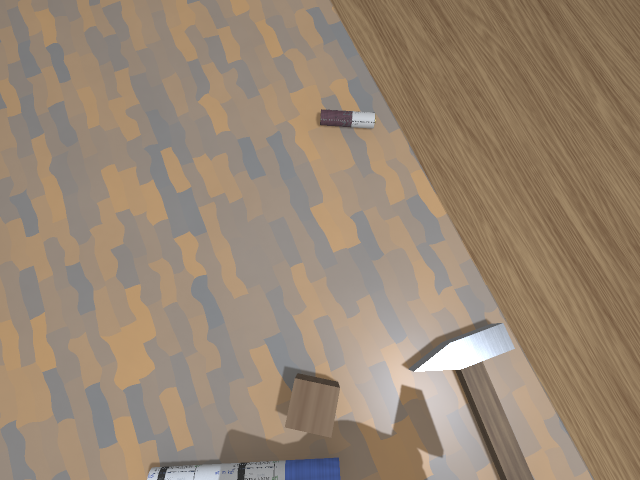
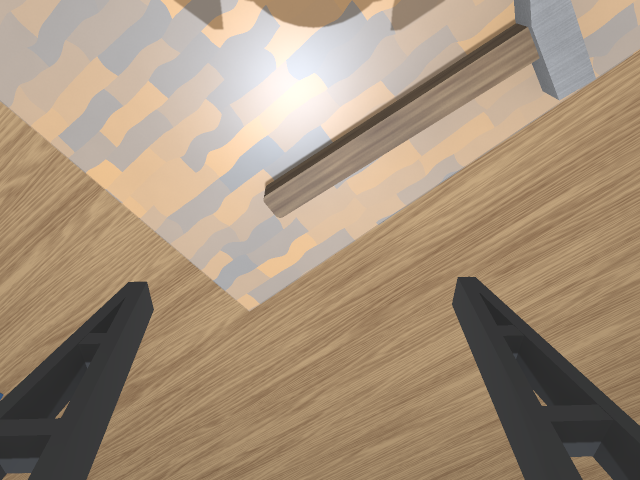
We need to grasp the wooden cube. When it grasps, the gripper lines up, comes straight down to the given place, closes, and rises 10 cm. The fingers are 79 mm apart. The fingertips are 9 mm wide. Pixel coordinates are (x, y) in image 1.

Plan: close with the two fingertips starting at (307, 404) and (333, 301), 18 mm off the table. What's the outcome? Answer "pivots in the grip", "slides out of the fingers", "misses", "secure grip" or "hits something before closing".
hits something before closing
